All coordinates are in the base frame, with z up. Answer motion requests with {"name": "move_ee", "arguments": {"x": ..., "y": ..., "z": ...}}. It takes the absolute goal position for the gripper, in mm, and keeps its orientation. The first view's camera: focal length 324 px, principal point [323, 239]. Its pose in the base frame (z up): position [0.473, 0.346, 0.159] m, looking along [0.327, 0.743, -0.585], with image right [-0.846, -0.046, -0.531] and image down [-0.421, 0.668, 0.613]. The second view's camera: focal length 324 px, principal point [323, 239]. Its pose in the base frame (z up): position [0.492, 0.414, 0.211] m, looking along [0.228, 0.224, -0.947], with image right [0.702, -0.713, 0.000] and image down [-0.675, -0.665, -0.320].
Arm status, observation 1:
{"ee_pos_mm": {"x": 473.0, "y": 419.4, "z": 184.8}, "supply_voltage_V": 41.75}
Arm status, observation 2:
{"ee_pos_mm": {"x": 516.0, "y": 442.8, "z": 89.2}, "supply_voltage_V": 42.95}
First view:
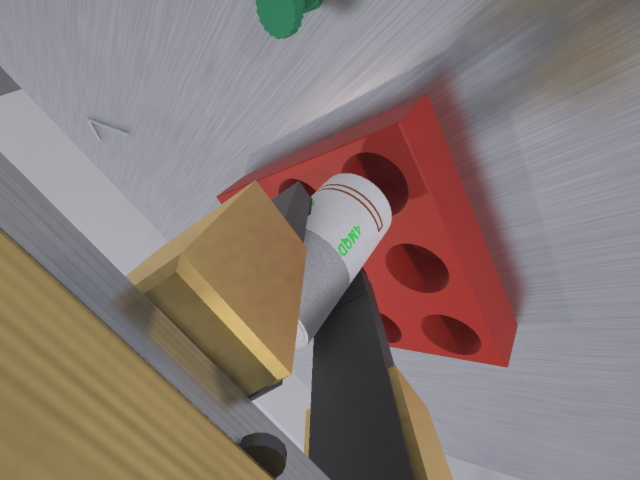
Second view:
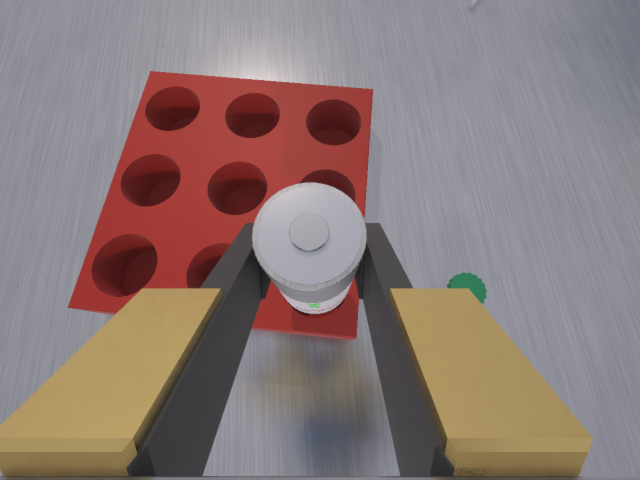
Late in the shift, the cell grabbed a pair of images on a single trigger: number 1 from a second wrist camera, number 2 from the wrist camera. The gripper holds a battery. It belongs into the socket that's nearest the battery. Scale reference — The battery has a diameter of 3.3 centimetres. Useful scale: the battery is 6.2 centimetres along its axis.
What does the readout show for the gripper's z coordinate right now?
89.2
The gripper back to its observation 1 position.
{"name": "move_ee", "arguments": {"x": 473.0, "y": 419.4, "z": 184.8}}
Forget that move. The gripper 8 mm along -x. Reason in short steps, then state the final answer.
Now at {"x": 516.0, "y": 442.8, "z": 89.2}
Move by {"x": -8.0, "y": 0.0, "z": 0.0}
x: 516.0 - 8.0 = 508.0
y: 442.8 + 0.0 = 442.8
z: 89.2 + 0.0 = 89.2
So: {"name": "move_ee", "arguments": {"x": 508.0, "y": 442.8, "z": 89.2}}
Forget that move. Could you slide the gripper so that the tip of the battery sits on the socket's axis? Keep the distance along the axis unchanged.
{"name": "move_ee", "arguments": {"x": 516.3, "y": 443.1, "z": 89.2}}
